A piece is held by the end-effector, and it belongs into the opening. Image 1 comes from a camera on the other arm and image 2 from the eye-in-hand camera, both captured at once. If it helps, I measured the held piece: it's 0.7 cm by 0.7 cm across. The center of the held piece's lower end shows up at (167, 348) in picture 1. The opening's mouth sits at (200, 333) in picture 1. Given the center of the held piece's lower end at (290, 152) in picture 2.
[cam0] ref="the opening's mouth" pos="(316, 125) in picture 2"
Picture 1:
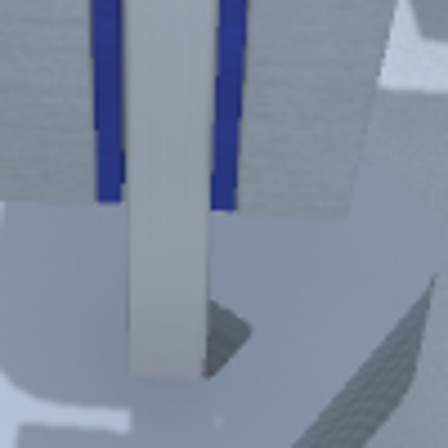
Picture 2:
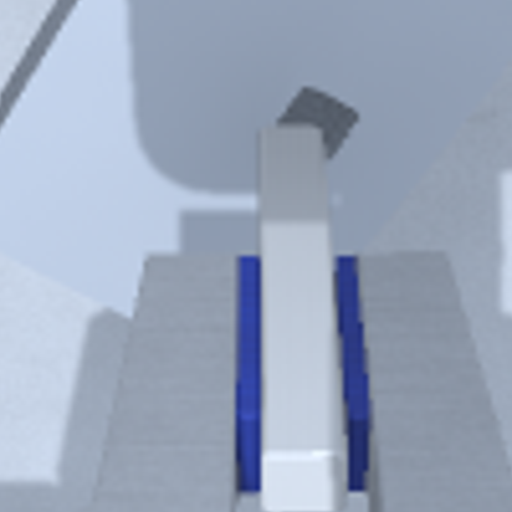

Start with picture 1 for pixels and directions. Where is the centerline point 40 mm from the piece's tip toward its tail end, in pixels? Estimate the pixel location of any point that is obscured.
(173, 35)
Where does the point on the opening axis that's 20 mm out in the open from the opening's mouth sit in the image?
(206, 194)
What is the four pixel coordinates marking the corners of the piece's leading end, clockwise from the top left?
(133, 314), (208, 319), (202, 382), (126, 377)
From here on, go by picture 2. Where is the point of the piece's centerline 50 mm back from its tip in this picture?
(303, 463)
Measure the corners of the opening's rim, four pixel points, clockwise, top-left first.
(306, 84), (362, 115), (326, 164), (269, 134)
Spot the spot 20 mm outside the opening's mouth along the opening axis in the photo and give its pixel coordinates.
(323, 225)
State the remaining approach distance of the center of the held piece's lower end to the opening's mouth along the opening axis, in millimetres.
1 mm
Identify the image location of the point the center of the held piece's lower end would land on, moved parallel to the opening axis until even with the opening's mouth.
(290, 146)
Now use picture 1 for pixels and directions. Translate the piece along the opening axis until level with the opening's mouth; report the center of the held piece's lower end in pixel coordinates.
(167, 356)
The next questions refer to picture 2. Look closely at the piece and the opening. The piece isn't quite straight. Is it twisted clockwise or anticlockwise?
anticlockwise
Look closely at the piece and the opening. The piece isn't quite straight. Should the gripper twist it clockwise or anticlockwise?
clockwise
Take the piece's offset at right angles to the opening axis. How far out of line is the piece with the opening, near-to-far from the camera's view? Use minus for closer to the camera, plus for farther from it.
+3 mm
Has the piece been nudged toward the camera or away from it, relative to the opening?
Away from it
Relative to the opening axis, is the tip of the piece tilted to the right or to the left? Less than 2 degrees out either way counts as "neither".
neither
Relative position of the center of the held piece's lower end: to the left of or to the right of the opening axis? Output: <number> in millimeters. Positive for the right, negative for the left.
-3
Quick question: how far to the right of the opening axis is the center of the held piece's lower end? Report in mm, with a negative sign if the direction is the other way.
-3
